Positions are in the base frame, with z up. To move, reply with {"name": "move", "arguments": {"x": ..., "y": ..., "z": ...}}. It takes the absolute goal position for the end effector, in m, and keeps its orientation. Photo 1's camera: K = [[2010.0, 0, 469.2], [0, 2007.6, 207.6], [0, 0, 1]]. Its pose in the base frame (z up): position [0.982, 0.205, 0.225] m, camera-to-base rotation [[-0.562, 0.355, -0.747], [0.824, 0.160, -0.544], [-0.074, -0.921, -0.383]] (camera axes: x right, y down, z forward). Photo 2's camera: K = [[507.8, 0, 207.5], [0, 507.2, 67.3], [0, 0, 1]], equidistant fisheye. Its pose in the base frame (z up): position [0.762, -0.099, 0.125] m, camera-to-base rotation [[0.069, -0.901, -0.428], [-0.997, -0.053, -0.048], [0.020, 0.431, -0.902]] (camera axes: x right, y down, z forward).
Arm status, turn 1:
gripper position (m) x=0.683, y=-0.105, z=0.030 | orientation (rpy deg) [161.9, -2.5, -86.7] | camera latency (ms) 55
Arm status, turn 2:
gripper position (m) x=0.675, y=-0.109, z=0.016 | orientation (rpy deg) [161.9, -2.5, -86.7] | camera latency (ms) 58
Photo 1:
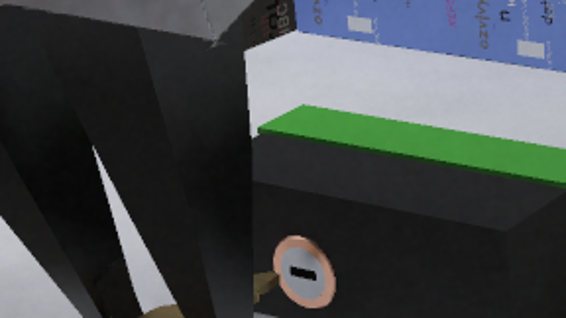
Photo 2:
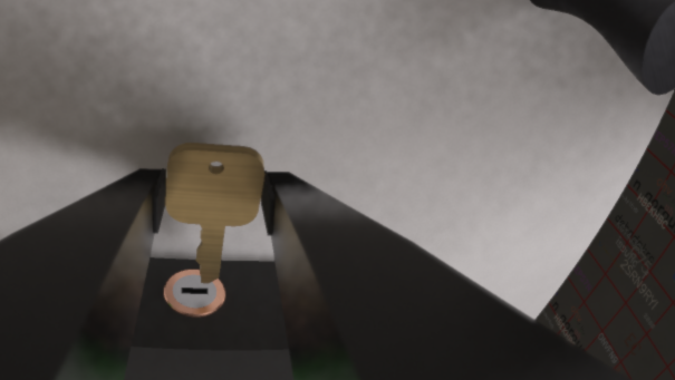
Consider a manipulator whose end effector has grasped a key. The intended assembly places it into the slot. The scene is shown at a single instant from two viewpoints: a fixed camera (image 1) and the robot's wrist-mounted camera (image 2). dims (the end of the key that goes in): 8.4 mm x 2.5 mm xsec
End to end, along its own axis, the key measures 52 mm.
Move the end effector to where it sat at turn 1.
{"name": "move", "arguments": {"x": 0.683, "y": -0.105, "z": 0.030}}

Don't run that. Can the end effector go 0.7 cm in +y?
{"name": "move", "arguments": {"x": 0.675, "y": -0.102, "z": 0.016}}

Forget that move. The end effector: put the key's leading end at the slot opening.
{"name": "move", "arguments": {"x": 0.668, "y": -0.106, "z": 0.015}}
